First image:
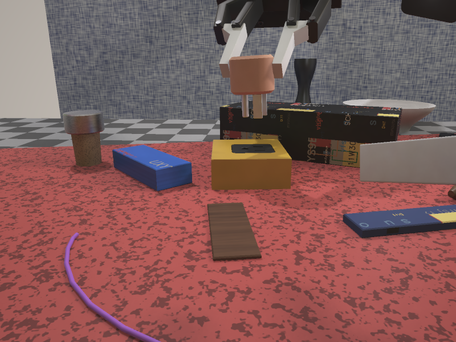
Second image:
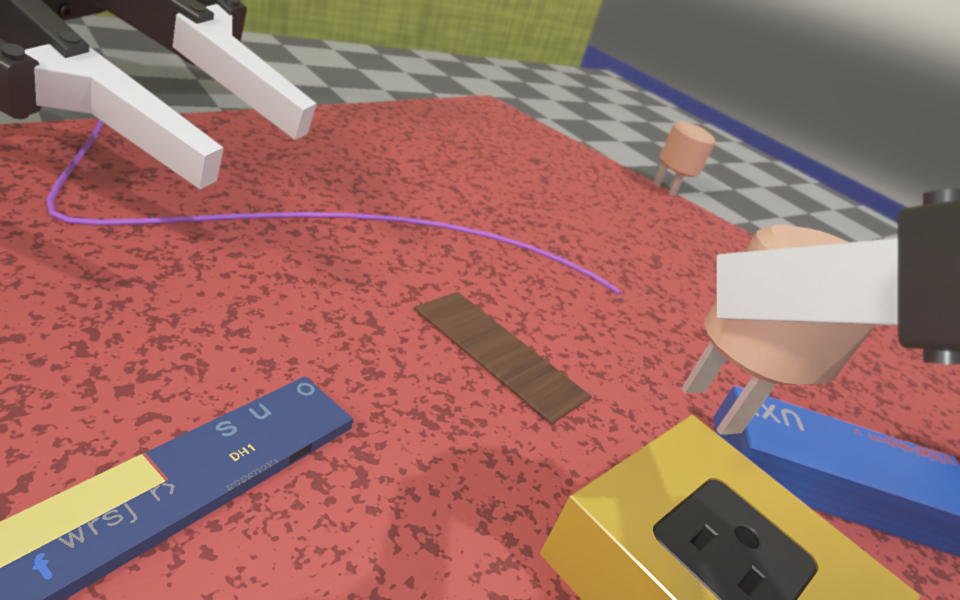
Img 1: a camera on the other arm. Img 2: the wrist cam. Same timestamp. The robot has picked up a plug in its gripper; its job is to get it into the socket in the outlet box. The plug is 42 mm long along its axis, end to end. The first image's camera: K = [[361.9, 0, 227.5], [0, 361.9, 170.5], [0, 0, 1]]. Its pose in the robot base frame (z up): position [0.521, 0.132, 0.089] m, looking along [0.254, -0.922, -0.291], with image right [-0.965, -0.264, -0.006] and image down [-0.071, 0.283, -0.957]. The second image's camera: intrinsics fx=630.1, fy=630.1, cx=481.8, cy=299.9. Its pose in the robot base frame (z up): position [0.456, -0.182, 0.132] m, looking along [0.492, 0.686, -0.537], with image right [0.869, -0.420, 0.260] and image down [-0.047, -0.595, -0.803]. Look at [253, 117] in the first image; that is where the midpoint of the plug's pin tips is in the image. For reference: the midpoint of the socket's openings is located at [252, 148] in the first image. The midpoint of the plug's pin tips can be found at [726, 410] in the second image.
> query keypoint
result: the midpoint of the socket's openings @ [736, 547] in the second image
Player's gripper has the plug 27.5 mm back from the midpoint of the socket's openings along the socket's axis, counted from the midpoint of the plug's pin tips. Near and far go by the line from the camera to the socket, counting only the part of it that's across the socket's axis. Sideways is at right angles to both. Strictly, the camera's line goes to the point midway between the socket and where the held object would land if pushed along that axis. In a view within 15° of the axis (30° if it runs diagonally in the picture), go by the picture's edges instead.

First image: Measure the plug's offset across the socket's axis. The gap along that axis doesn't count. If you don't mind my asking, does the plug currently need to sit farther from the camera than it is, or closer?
farther
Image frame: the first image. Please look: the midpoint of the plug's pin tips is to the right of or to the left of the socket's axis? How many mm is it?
right, 0.6 mm
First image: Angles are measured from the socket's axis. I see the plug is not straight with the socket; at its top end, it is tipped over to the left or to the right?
It is tipped to the left.
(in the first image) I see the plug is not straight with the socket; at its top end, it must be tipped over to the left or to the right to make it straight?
It must be tipped to the right.
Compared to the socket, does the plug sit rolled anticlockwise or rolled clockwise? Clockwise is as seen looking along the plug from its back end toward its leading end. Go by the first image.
clockwise
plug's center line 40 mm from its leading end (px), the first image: [251, 58]
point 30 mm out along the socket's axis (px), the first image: [252, 110]
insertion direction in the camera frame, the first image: [0.01, 0.96, 0.29]
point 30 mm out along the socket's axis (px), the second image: [805, 461]
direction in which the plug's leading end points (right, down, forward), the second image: [-0.30, 0.81, 0.50]
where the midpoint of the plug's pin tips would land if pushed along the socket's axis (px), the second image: [674, 488]
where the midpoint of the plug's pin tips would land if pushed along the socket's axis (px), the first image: [253, 154]
